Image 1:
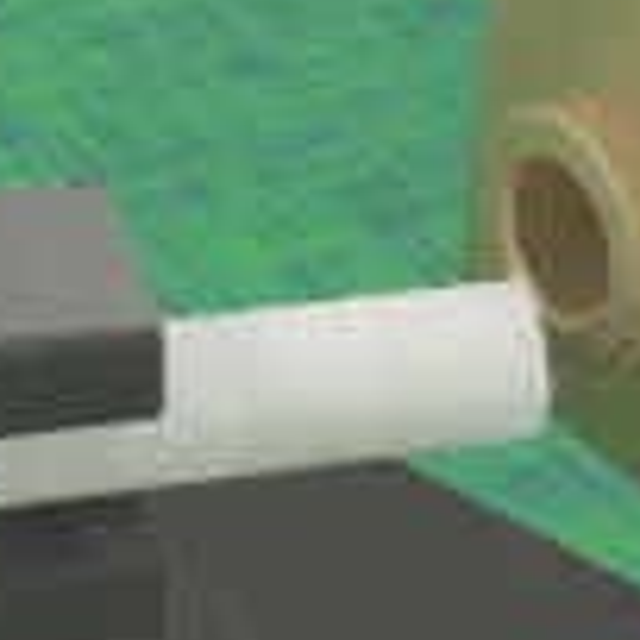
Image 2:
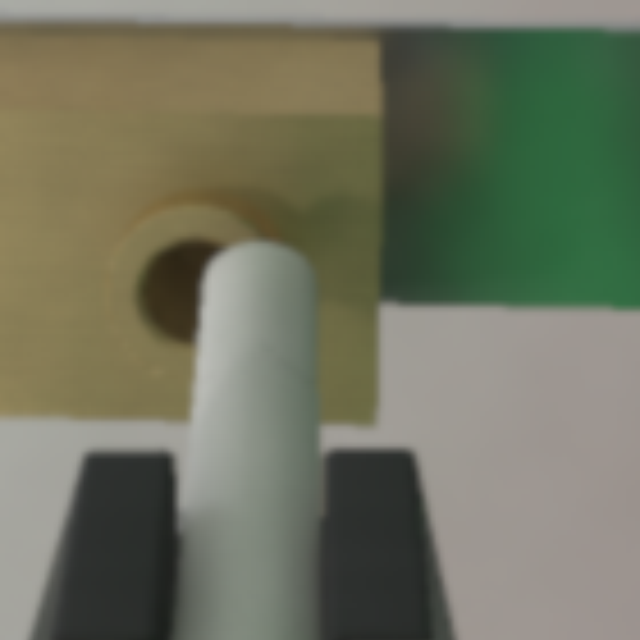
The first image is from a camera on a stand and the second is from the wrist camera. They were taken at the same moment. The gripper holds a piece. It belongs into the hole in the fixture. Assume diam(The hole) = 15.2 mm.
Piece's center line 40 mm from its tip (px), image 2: (250, 558)
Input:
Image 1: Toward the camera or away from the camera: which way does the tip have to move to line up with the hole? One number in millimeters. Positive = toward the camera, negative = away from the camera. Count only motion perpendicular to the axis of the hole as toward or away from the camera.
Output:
+2.9
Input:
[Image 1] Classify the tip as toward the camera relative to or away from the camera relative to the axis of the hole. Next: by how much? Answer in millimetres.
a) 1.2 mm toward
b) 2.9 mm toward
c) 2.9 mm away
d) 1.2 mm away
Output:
c
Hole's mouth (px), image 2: (196, 296)
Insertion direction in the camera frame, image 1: [0.84, -0.27, 0.48]
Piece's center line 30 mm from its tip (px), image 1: (209, 398)
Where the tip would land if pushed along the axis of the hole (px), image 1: (568, 343)
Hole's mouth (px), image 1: (554, 242)
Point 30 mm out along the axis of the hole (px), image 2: (163, 405)
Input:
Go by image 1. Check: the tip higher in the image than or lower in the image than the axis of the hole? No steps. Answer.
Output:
Lower
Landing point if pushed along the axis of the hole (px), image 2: (263, 270)
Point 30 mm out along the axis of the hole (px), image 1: (286, 325)
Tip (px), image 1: (524, 358)
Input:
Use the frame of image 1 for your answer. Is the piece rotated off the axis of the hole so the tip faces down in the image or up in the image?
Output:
Down
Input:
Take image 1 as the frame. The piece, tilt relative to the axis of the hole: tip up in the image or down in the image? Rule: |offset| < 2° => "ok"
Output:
Down
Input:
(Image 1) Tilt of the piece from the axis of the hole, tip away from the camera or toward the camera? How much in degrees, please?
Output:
Toward, 17°
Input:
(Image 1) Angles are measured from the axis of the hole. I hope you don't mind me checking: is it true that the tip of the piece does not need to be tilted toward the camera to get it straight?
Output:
Yes
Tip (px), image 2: (260, 285)
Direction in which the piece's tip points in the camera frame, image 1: [0.97, -0.12, 0.19]
